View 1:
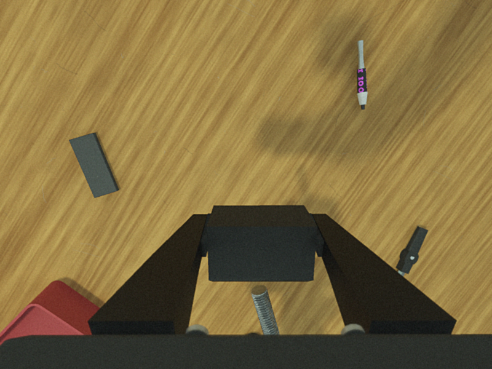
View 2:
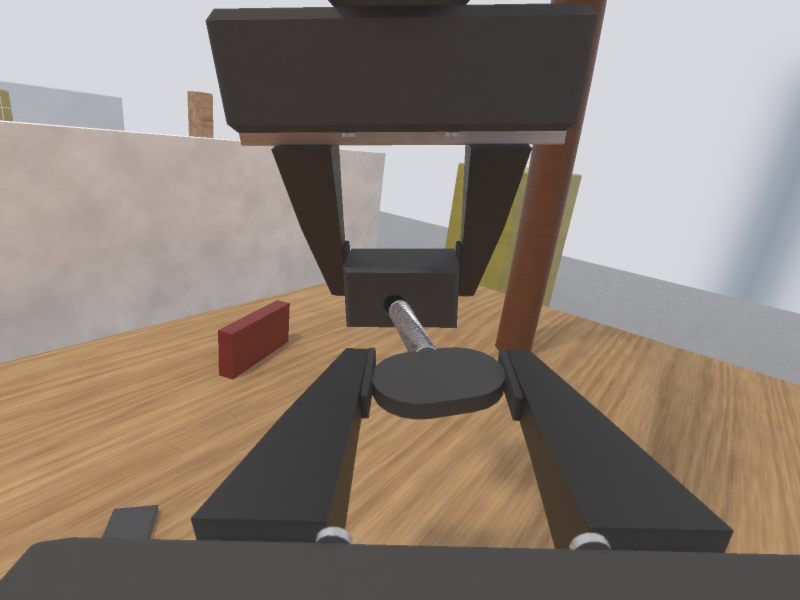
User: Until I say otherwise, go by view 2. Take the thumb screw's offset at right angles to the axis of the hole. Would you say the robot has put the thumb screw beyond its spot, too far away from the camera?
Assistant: No

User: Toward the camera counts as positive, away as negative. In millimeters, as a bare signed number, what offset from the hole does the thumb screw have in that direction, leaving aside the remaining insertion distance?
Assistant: 3.7

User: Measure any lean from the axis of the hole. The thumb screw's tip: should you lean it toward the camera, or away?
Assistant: toward

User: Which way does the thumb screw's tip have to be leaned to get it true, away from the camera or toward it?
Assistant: Toward

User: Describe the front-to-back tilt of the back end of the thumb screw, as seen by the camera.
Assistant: Leaning toward the camera

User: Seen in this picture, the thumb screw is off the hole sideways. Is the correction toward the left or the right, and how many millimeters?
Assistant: Toward the left, 1.9 mm

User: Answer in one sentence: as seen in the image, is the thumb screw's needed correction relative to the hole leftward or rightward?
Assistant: Its needed correction is leftward.

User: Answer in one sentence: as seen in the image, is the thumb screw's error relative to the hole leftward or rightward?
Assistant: Its error is rightward.

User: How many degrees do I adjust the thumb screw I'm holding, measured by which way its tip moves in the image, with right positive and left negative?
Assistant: 15°
